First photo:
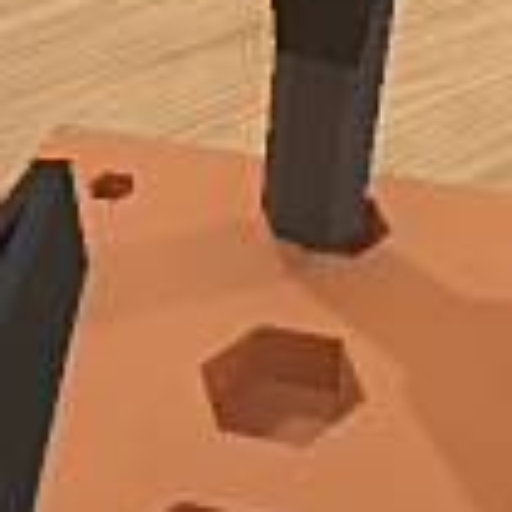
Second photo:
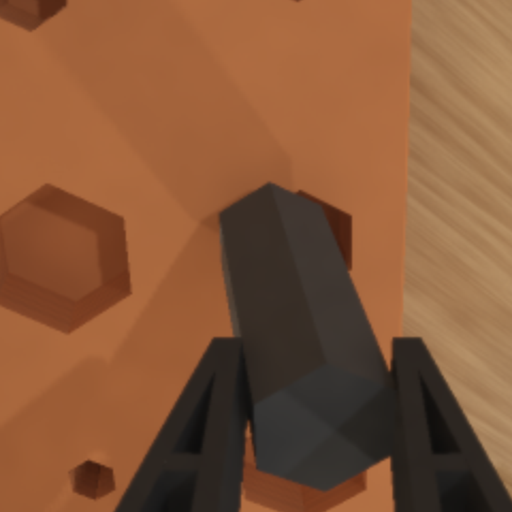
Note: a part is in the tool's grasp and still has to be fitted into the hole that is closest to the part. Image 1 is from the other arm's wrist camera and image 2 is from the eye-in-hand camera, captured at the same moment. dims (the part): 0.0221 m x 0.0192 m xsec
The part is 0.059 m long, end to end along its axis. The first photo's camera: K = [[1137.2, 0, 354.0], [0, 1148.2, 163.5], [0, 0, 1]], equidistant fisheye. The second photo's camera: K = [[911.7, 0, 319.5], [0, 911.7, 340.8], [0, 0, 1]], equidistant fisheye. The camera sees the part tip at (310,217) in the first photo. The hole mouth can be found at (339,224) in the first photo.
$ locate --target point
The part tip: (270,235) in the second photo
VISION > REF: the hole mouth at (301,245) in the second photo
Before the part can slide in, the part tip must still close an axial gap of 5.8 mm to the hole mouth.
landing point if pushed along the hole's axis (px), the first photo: (310,238)
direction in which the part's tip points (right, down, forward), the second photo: [-0.17, -0.54, 0.83]
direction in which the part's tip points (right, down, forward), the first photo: [-0.11, 0.82, 0.56]
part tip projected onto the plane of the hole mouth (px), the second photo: (268,224)
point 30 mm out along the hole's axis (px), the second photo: (319,314)
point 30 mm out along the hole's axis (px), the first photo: (342,108)
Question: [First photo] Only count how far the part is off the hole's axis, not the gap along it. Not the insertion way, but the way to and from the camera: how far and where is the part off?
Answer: 5 mm too close to the camera
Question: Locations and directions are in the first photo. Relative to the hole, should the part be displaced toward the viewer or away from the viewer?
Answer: Away from the viewer
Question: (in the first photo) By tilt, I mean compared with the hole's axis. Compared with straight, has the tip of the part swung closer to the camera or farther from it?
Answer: closer
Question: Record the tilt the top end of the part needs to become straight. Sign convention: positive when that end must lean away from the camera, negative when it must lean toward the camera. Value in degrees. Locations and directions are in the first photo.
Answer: -2°
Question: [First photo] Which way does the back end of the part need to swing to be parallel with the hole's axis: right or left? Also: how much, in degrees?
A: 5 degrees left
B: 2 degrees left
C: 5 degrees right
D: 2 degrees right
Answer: A
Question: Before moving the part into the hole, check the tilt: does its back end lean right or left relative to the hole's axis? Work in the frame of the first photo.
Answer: right
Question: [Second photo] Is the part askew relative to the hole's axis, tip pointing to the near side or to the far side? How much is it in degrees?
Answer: near side, 5 degrees
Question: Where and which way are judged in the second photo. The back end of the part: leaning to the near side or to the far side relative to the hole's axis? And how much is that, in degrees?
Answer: far side, 5 degrees
